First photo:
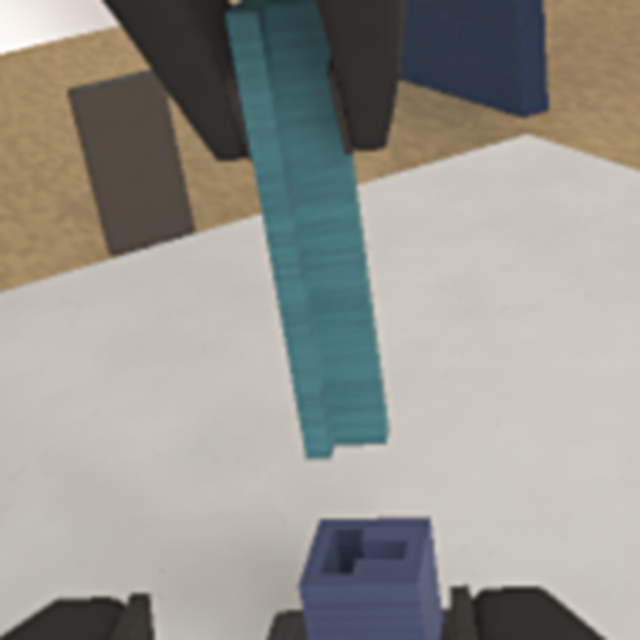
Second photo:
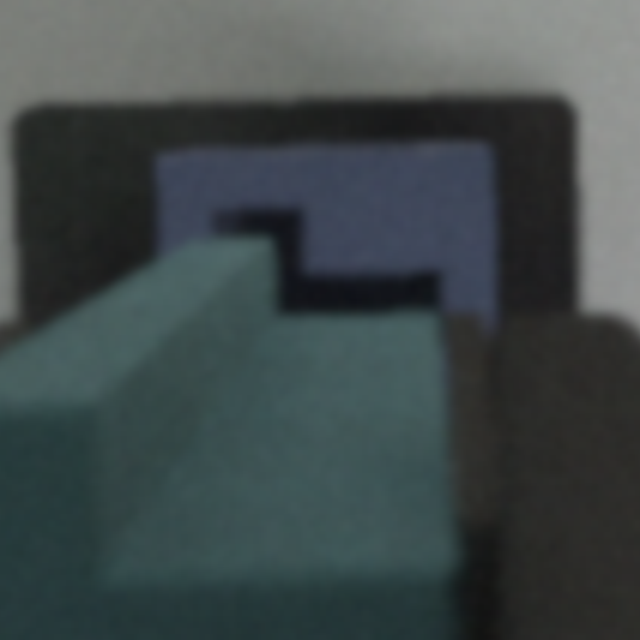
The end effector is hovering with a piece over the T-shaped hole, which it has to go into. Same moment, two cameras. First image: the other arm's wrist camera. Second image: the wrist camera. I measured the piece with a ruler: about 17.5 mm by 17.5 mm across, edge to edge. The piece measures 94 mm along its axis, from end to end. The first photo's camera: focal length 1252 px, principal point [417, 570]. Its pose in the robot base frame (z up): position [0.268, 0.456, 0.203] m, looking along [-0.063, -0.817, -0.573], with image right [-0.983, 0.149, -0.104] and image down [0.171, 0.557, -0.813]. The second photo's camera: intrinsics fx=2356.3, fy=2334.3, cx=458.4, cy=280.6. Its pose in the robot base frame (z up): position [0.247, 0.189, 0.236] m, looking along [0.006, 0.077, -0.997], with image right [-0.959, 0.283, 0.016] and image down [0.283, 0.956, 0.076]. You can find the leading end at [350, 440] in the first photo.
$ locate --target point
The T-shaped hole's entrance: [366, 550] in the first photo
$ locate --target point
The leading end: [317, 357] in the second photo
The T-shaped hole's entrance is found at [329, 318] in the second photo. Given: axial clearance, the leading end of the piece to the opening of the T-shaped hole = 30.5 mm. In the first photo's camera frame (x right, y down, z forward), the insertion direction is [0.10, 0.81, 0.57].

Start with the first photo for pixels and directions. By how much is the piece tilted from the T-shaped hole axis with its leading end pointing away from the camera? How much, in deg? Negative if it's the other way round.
0
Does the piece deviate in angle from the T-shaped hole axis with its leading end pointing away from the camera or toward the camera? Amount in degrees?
0 degrees
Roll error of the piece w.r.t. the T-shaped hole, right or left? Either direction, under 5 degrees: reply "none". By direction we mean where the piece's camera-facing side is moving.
none
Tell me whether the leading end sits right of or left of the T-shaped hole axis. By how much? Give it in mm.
0 mm
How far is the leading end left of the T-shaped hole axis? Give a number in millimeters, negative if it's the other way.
0
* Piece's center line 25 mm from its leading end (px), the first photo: [335, 339]
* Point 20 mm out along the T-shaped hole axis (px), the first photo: [355, 479]
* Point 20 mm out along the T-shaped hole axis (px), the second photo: [319, 342]
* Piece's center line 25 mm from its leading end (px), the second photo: [299, 400]
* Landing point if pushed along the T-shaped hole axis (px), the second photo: [333, 319]
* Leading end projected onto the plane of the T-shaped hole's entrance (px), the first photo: [367, 550]
